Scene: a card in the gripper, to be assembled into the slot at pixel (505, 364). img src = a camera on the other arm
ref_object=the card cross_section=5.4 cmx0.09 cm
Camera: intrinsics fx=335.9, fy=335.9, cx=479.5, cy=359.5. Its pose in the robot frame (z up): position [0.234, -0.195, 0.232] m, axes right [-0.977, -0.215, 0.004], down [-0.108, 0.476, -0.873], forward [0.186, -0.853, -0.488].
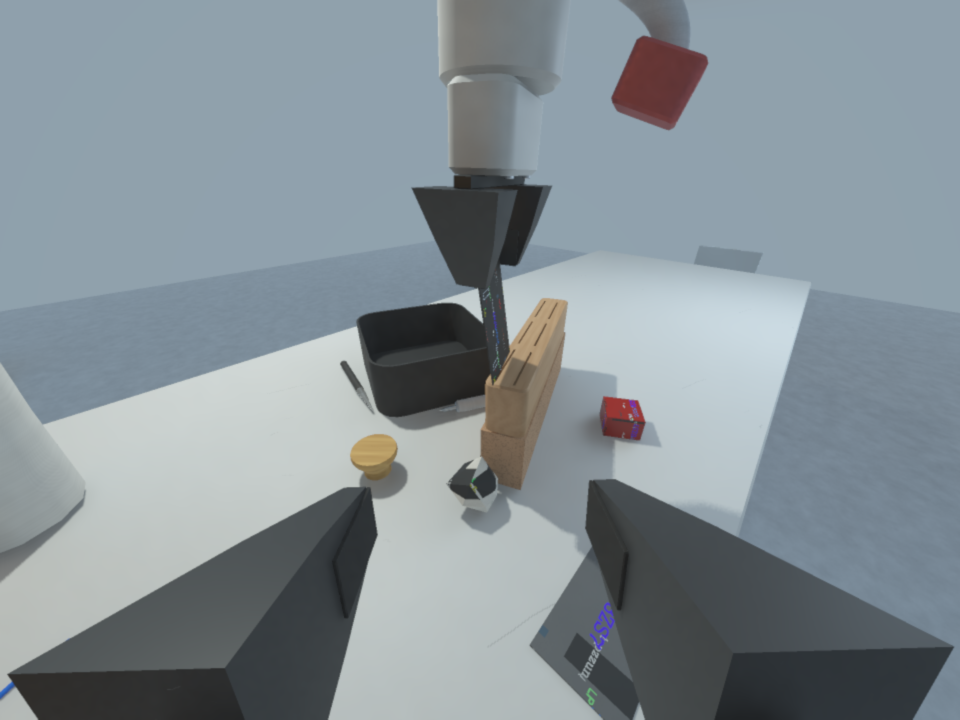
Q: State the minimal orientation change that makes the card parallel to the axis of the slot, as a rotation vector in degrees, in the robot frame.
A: [-1, -9, 0]
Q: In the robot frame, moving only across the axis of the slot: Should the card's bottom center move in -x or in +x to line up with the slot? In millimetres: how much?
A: -x, 1 mm
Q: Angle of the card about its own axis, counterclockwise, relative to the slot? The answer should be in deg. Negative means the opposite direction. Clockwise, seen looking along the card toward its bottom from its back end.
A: +4
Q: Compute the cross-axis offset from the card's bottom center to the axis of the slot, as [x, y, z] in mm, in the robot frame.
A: [-1.1, -12.5, 0.0]
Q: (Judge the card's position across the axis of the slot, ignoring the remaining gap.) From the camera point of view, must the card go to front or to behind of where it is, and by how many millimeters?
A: To behind, 12 mm
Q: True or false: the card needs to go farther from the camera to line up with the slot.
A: True
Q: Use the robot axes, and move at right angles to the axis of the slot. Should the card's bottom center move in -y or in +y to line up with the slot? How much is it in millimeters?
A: -y, 12 mm
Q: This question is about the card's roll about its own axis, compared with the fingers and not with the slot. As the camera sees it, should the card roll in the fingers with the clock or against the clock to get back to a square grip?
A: with the clock
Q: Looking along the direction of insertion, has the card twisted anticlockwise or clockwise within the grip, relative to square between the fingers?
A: anticlockwise
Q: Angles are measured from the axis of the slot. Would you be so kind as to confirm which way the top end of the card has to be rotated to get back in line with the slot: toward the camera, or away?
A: Toward
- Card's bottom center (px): [501, 367]
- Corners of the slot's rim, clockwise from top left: [513, 349], [515, 349], [496, 381], [493, 380]
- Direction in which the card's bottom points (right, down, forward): [0.14, 0.89, 0.43]
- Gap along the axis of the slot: 4 mm
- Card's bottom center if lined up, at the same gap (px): [505, 359]
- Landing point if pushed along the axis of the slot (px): [501, 371]
